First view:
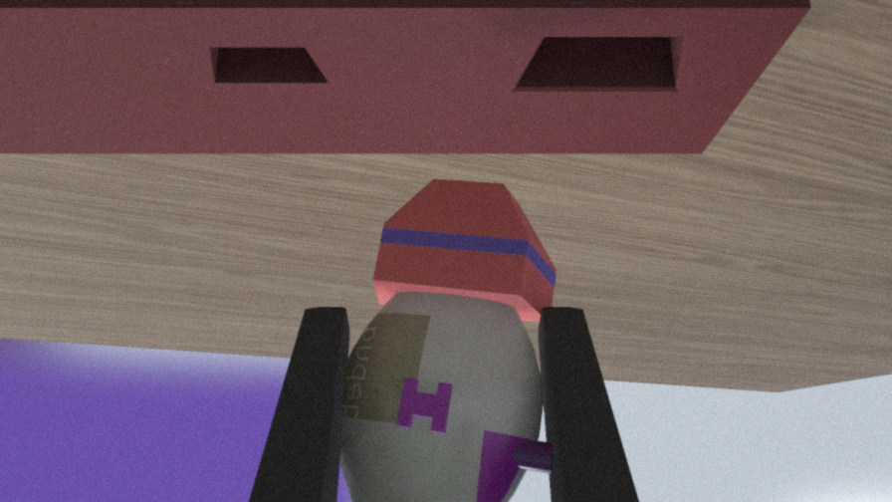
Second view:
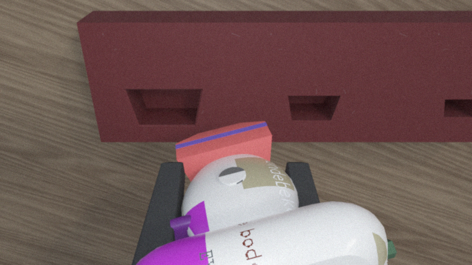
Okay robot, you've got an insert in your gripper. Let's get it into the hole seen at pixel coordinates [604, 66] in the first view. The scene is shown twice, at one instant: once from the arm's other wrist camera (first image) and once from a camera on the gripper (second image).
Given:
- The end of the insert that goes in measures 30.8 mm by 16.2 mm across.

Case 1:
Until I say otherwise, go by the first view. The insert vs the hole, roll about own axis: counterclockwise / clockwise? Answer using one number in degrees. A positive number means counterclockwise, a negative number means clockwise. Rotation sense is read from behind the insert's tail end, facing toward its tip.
11.2
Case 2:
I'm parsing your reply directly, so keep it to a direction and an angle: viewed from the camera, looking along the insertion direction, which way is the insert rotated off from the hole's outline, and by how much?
counterclockwise 11.2°
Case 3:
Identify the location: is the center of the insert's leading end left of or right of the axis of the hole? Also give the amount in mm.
24 mm left
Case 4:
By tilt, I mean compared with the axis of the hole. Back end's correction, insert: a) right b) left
a
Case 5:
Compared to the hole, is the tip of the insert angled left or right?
Right.
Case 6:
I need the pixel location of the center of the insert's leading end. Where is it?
(472, 190)
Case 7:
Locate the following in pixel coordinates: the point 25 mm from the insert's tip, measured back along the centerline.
(449, 330)
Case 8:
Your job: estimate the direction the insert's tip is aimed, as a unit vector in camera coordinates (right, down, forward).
[0.16, -0.94, 0.30]
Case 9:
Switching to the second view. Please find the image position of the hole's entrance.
(165, 108)
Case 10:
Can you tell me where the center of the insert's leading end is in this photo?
(221, 137)
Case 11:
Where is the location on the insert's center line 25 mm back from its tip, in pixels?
(232, 176)
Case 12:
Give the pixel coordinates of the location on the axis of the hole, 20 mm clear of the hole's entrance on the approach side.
(156, 131)
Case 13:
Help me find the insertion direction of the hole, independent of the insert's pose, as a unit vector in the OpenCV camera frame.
[0.00, -0.50, 0.86]
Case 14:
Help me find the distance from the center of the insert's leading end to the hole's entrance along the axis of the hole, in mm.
25
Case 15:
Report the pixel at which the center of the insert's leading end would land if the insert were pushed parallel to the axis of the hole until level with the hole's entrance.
(223, 107)
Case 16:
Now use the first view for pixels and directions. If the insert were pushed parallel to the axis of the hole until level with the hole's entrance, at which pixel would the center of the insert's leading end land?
(470, 66)
